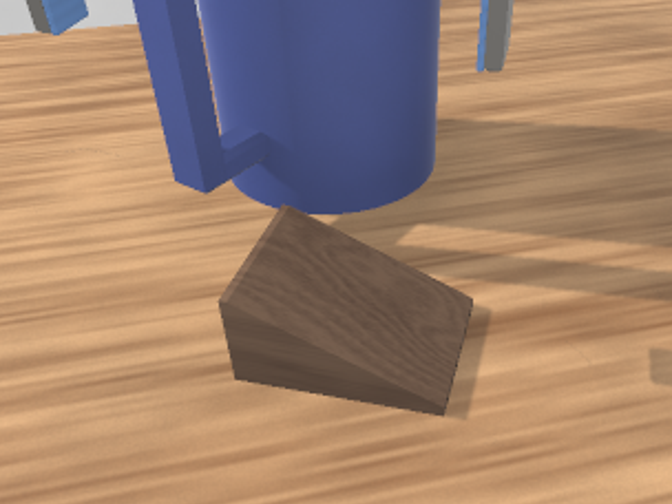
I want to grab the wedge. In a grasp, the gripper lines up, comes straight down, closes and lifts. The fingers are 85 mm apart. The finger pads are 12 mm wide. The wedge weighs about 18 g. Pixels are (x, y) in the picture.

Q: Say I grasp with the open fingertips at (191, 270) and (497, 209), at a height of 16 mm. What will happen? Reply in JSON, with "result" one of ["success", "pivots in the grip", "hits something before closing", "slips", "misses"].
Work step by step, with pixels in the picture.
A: Way in: clear.
The fingers overlap it by 9 mm from their tips.
They meet a corner or a slope.
That's too steep for friction to hold.
Answer: {"result": "slips"}
